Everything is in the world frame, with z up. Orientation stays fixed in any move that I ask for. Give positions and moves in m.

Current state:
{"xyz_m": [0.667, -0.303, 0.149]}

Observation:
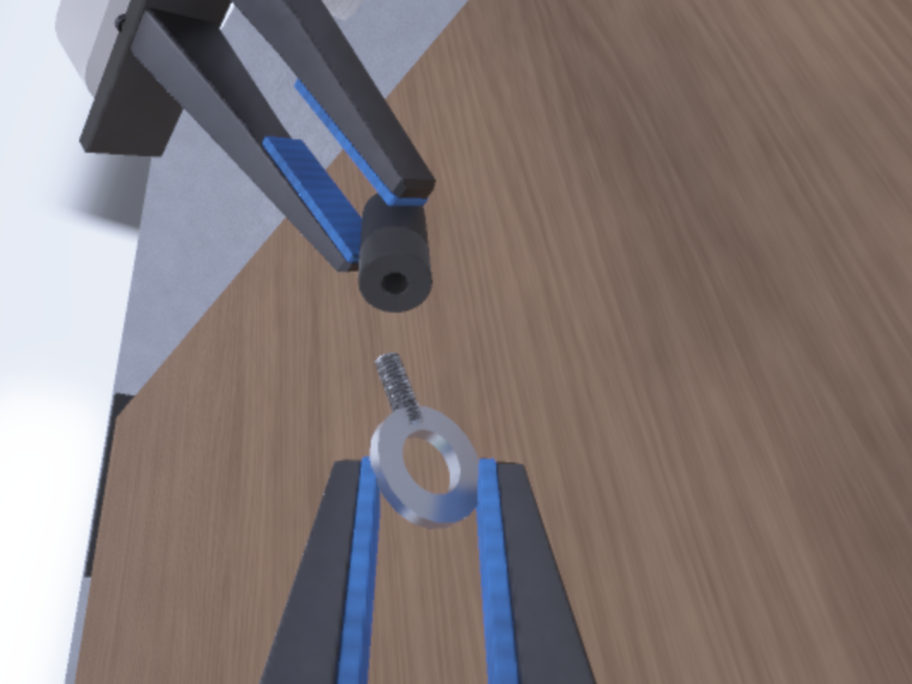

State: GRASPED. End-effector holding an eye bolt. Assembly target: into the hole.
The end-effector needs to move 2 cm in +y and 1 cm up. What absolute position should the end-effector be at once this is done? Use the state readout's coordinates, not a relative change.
[0.667, -0.283, 0.159]
